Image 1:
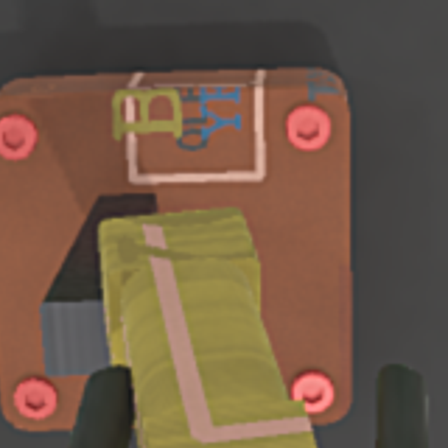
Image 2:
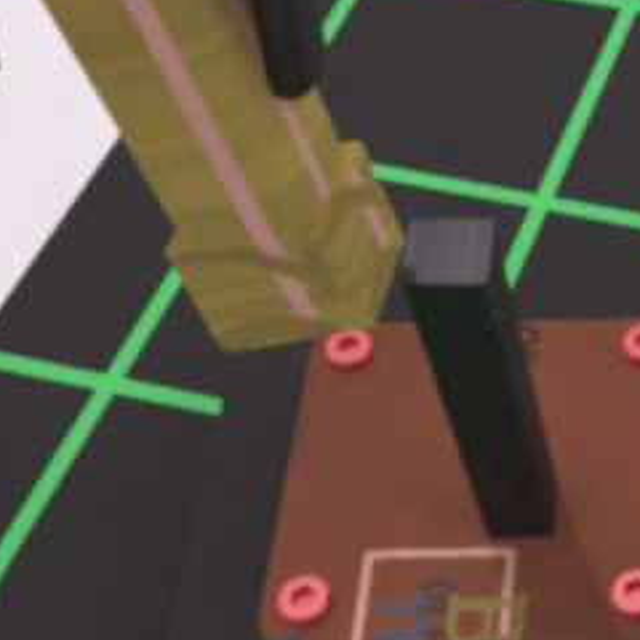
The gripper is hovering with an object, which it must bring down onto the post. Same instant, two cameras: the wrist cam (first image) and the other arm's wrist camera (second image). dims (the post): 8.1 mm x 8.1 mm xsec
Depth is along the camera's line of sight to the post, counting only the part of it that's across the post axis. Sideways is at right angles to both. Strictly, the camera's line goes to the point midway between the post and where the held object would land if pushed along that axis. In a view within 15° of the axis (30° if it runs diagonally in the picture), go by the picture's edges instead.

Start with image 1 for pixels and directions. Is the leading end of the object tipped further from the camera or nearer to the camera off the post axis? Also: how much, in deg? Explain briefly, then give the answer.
Leading end at [173, 274]
20 mm back along its center line: [200, 387]
If it were straight, that would be at [155, 340]
The difference has a component of 33.9 px further from the camera
At about 10.64 px/mm, that's 33.9 / 10.64 = 3.2 mm
Its tail end leans asin(3.2 / 20) = 9° that way, so its leading end points nearer to the camera
=> nearer, 9°
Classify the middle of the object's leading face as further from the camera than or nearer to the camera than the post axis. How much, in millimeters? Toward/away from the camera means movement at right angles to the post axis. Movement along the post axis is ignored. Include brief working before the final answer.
Image 1: leading end at [173, 274], post at [80, 339]
Image 2: leading end at [316, 294], post at [447, 251]
Let g be the gap along the axis, d the offset away from image 1's camera, and s the offset to the right in image 1
s ≈ 6.8 mm
In image 1 it looks -9.5 mm out along the axis: 0.36 g + 0.93 d - 0.06 s = -9.5
In image 2 it looks -0.9 mm out along the axis: 0.68 g + 0.56 d + 0.46 s = -0.9
Solving: g = 3.1 mm, d = -11.0 mm
=> nearer, 11.0 mm
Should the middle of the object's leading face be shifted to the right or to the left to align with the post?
left
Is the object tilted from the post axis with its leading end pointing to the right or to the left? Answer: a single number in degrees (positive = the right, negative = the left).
-15
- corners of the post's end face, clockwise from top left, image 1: [39, 303], [116, 300], [121, 374], [45, 376]
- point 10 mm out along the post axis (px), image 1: [66, 372]
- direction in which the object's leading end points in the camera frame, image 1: [-0.24, -0.60, 0.76]
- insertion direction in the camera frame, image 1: [-0.05, -0.40, 0.91]
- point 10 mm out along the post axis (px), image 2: [425, 175]
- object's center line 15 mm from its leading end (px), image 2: [242, 148]
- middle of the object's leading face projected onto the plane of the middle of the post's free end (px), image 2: [325, 315]
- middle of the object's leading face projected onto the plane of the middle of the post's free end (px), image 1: [175, 265]
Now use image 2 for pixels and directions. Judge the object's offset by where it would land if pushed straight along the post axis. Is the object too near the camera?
Yes
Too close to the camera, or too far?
Too close.
